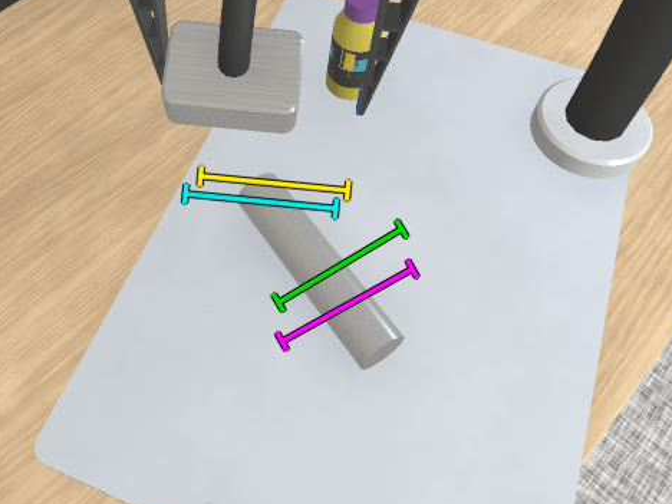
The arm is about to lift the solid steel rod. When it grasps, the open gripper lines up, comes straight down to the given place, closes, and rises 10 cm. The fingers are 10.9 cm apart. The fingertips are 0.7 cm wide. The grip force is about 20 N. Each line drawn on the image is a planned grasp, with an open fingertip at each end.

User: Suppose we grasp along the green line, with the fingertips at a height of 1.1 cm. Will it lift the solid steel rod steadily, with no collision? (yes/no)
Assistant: yes
